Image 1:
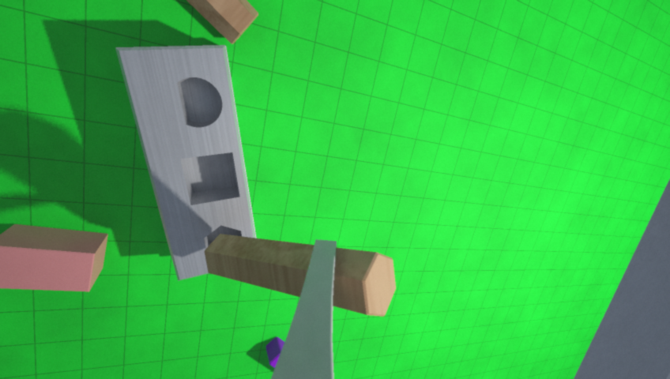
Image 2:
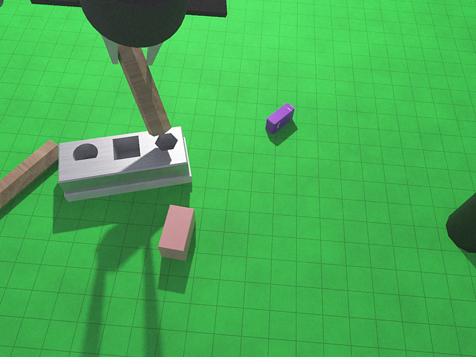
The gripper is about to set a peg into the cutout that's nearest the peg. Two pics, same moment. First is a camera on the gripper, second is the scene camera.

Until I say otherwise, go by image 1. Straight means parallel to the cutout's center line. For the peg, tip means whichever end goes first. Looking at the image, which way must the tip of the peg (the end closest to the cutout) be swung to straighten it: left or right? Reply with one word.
right

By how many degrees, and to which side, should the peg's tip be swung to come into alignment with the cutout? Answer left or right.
32 degrees, right

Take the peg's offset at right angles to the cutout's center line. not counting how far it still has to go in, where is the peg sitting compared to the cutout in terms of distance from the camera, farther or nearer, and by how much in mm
nearer, 3.7 mm

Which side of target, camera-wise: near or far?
Near.

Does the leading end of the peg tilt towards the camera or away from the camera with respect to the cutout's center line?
Away

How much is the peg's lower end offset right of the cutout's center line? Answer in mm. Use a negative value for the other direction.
-1.4

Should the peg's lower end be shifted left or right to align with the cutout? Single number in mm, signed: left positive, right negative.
-1.4

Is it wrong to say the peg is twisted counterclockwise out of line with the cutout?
Yes

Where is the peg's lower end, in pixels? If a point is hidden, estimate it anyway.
x=223, y=255

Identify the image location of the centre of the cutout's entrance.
x=224, y=243

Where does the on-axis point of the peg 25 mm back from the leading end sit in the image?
x=250, y=260

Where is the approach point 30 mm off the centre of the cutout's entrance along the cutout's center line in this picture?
x=227, y=268

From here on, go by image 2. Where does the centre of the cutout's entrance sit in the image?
x=166, y=141

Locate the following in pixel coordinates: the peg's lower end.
x=160, y=131

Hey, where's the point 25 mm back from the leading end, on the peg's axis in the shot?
x=151, y=109

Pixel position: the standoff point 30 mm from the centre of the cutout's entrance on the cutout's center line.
x=162, y=125

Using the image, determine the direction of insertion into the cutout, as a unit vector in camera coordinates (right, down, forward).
[-0.04, 0.50, 0.87]

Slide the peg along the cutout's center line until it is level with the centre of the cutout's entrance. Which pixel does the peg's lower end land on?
x=162, y=143

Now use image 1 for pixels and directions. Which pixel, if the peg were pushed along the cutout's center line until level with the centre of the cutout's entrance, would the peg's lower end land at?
x=221, y=238

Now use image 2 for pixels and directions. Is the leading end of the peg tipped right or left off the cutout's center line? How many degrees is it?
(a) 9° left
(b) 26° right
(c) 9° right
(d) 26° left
c

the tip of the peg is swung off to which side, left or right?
right

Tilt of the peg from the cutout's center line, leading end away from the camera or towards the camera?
Towards

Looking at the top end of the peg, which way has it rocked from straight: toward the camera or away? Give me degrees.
Away from the camera, 34°
